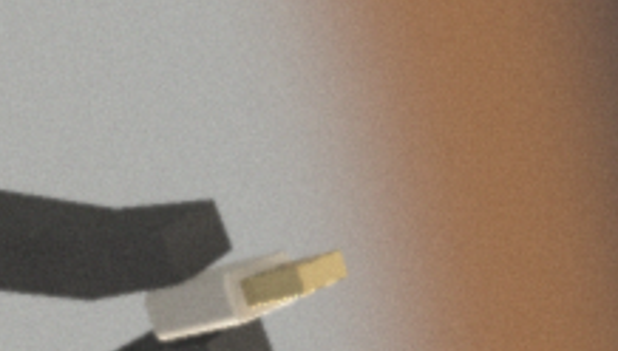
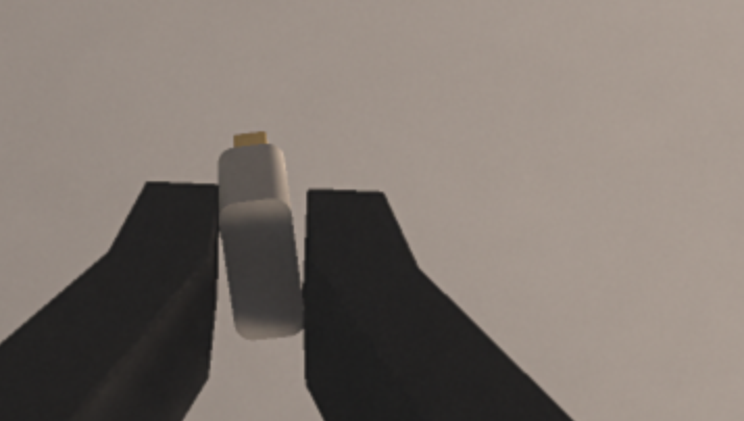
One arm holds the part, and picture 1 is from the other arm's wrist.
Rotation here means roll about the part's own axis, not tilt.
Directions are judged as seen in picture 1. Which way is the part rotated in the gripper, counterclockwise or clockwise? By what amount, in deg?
clockwise, 9°

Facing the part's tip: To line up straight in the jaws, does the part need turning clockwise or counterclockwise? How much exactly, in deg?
counterclockwise, 9°

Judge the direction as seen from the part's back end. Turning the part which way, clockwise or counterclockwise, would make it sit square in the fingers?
clockwise
